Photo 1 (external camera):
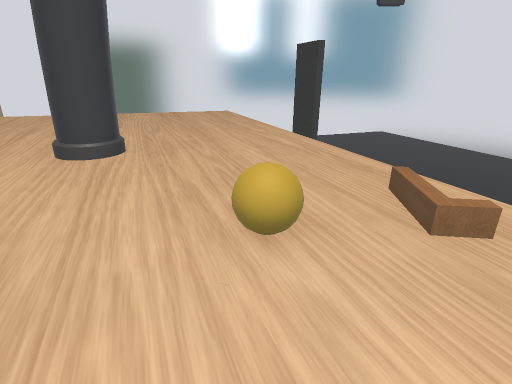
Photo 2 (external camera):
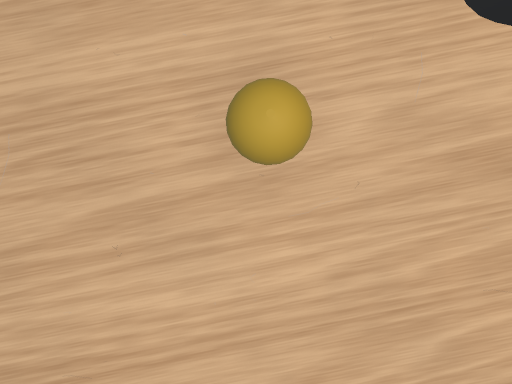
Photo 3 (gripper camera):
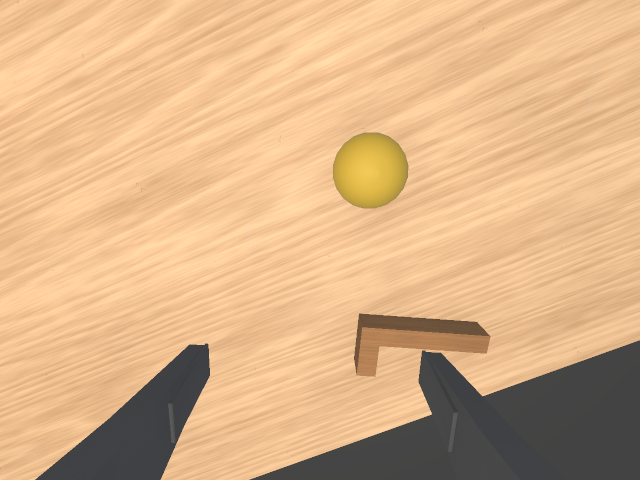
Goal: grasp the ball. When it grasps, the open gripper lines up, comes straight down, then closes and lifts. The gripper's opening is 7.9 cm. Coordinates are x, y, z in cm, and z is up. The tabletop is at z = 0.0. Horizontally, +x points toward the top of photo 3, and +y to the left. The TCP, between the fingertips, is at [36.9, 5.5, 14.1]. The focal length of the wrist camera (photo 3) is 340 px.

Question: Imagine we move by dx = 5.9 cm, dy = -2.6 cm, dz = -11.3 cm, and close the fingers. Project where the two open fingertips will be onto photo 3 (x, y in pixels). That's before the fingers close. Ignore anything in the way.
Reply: [297, 179] and [418, 183]

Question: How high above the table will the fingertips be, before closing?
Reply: 2.8 cm

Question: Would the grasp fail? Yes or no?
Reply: No
